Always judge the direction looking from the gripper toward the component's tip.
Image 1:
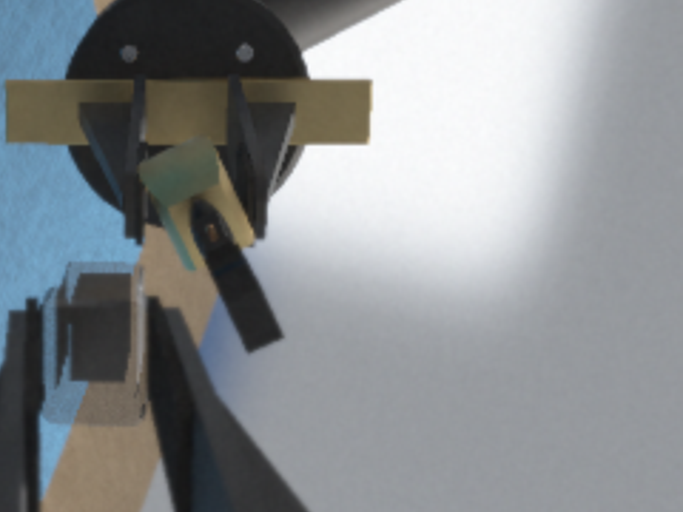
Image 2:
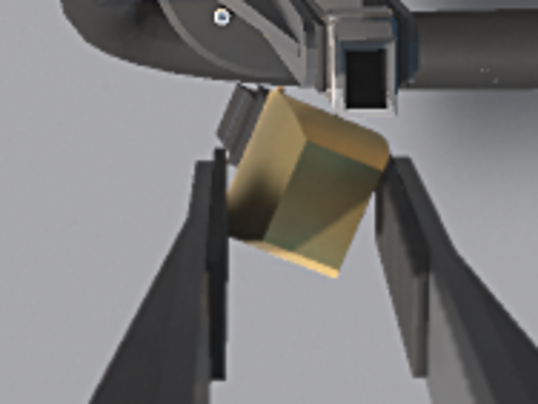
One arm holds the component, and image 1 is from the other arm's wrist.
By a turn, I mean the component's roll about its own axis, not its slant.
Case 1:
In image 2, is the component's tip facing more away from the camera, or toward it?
away

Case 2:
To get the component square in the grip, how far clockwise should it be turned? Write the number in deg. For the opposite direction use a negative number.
-25
